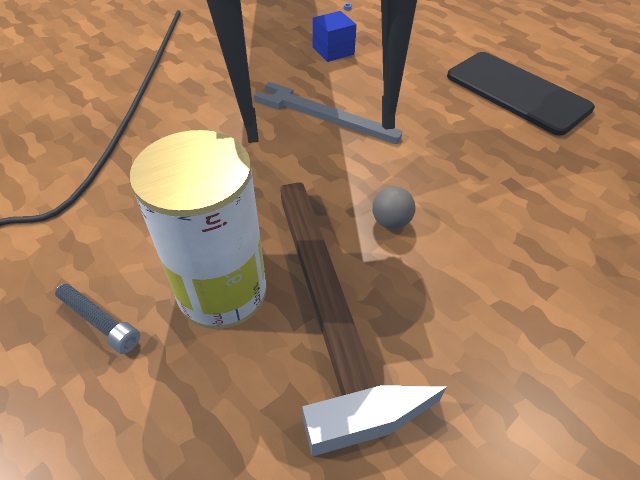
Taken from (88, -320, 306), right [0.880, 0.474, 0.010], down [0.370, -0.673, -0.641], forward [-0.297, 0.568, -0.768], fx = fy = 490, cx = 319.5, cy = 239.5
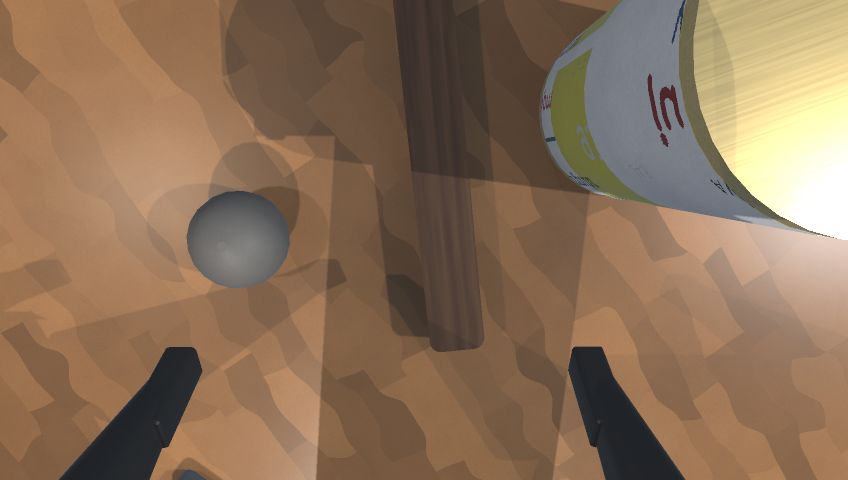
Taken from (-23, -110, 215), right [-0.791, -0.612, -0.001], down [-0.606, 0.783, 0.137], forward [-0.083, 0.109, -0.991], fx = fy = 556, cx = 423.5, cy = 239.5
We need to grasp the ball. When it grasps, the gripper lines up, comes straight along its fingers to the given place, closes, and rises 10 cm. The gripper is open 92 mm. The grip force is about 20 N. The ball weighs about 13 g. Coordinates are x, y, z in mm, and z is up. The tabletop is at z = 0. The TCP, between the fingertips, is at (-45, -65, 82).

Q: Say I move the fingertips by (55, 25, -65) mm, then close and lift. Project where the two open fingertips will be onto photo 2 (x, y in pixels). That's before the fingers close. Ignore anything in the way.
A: (109, 259) and (363, 258)

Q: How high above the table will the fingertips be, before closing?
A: 17 mm

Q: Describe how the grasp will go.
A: It's held firmly, and lifts cleanly.

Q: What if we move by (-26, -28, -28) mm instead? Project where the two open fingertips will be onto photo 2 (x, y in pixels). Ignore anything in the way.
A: (362, 305) and (672, 304)

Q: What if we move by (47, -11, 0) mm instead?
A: (63, 207) and (446, 206)

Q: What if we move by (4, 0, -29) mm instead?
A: (227, 316) and (535, 316)

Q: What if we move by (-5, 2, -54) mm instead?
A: (271, 318) and (536, 317)
